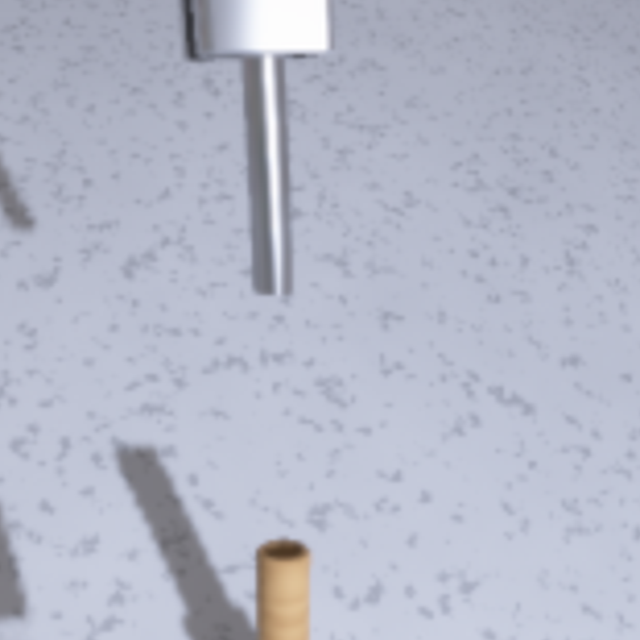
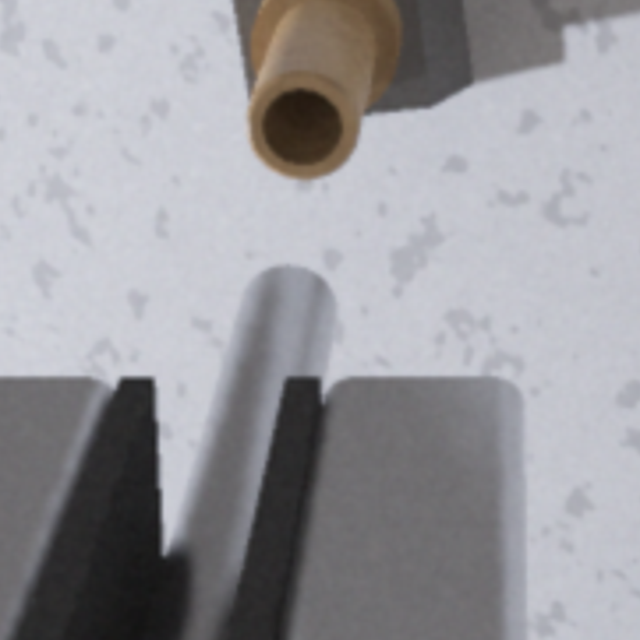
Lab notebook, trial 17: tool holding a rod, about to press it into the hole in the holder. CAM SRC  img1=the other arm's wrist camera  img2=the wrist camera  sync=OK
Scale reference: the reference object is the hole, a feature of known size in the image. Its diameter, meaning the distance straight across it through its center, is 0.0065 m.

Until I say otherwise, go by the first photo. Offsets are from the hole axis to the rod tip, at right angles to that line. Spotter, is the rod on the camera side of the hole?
No
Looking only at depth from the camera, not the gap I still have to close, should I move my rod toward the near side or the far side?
Toward the near side.
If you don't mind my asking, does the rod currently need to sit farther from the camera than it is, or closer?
closer
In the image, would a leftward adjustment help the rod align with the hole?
No
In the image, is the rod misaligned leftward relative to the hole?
Yes
